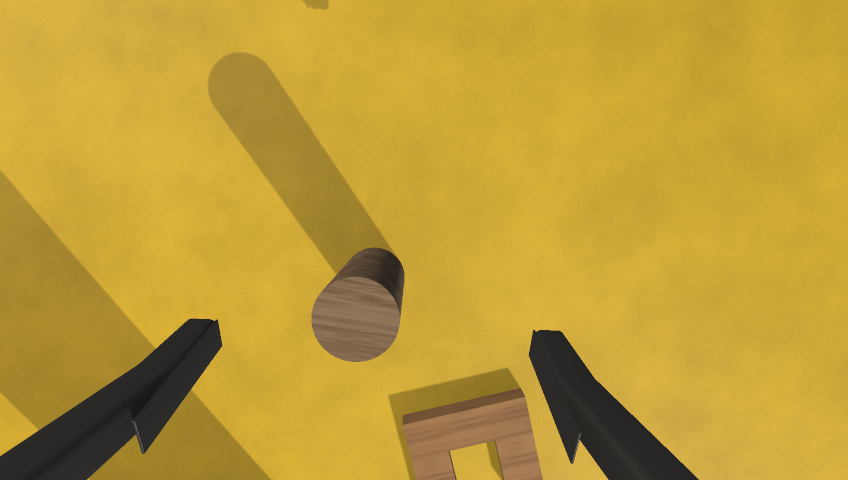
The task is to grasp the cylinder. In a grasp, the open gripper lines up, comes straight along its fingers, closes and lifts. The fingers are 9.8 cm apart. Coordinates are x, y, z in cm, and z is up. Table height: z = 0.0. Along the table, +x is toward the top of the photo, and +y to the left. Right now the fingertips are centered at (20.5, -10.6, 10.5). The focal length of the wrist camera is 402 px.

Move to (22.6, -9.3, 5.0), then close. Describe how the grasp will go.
It slips out as the fingers close.
